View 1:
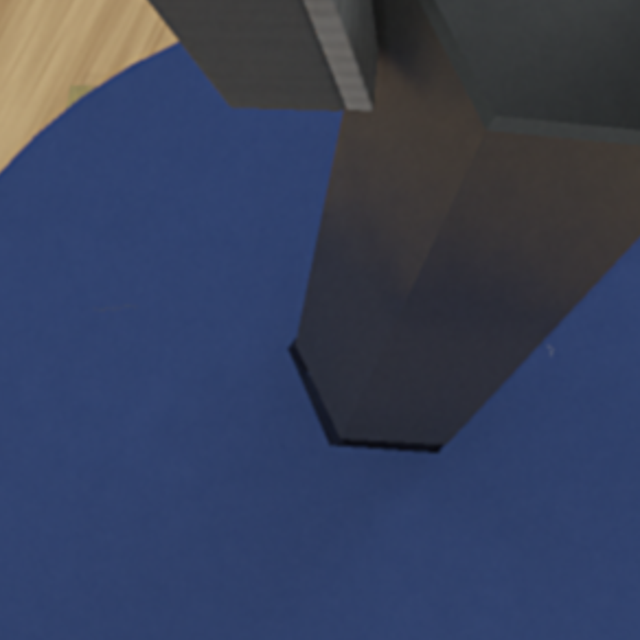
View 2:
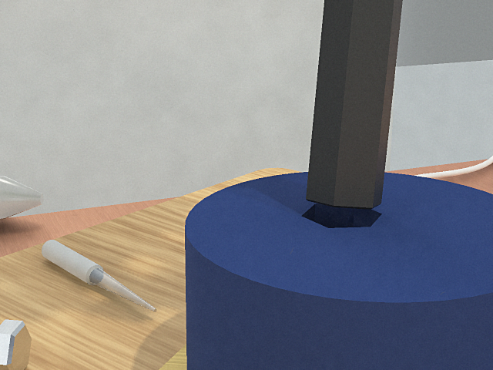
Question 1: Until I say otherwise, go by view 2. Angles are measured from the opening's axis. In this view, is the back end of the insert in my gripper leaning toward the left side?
No
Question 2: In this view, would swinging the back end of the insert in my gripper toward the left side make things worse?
No
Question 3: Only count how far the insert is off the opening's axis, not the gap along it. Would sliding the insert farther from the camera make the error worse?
Yes
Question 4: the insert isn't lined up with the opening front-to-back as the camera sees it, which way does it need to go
forward, toward the camera
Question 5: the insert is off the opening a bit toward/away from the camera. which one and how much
away, 1 mm
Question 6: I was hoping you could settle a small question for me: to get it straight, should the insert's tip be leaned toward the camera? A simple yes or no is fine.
No
